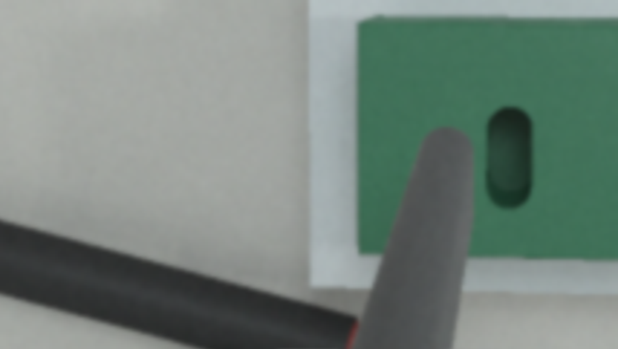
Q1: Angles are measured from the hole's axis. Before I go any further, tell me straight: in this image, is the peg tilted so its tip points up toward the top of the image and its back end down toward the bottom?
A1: Yes

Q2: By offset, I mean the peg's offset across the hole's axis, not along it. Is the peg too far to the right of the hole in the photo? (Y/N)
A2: N

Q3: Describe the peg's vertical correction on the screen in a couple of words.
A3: Move it down

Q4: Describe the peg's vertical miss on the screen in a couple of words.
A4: Too far up

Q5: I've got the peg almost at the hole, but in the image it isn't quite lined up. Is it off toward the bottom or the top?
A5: top
